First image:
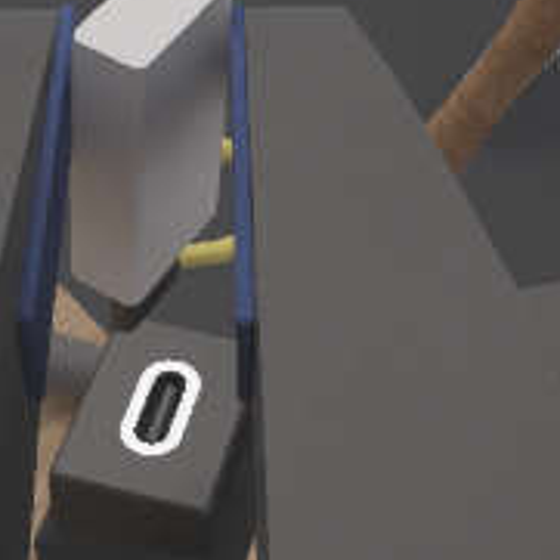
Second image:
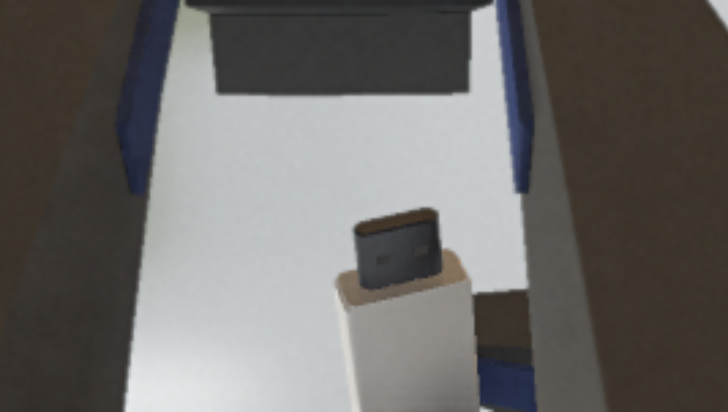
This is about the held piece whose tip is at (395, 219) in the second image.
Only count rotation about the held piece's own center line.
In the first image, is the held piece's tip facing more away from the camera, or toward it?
Away
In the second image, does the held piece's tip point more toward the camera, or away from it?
Toward
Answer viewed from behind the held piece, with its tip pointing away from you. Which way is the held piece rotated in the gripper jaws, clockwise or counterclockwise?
Clockwise
